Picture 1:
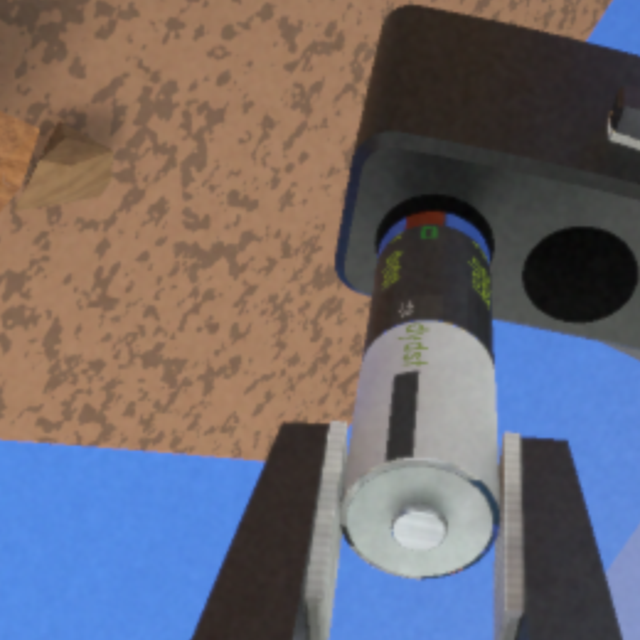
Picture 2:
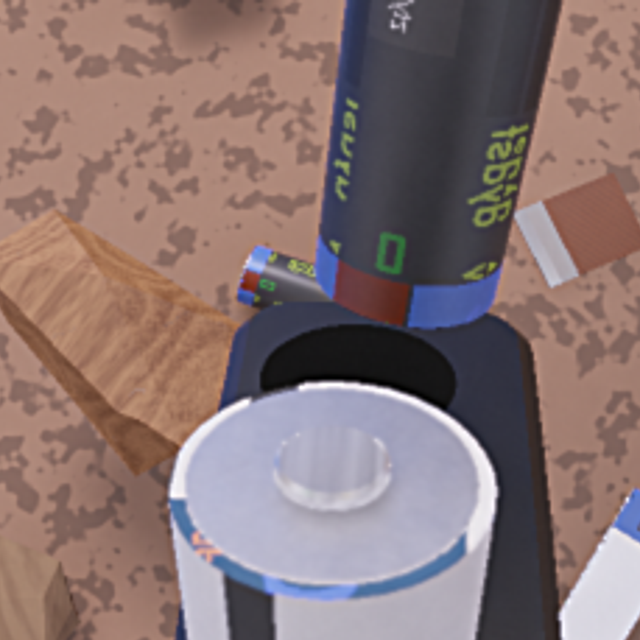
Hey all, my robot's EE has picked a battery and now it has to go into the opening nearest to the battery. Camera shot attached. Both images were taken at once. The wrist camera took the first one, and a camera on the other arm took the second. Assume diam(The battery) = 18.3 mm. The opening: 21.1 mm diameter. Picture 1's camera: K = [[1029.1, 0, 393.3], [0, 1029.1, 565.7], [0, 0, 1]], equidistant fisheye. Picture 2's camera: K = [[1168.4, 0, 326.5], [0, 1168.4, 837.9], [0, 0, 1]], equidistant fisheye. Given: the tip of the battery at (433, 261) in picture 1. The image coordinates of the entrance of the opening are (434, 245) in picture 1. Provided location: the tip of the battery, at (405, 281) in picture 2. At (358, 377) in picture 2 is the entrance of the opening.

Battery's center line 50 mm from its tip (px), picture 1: (423, 443)
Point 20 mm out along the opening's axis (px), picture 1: (430, 310)
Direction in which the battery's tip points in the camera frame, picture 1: [0.06, -0.69, 0.72]
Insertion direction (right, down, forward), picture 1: [0.06, -0.76, 0.65]
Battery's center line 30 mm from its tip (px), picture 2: (452, 6)
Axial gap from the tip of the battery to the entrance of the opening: 12.3 mm
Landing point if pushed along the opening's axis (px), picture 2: (399, 376)
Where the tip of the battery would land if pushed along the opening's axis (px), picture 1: (436, 224)
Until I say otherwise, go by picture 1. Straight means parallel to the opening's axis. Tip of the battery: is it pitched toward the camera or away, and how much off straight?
Away, 5°
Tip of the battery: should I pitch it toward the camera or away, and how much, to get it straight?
Toward, 5°
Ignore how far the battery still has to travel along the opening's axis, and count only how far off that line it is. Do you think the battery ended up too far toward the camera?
Yes
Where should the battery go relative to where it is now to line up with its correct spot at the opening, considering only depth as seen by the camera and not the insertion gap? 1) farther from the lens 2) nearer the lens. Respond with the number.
1
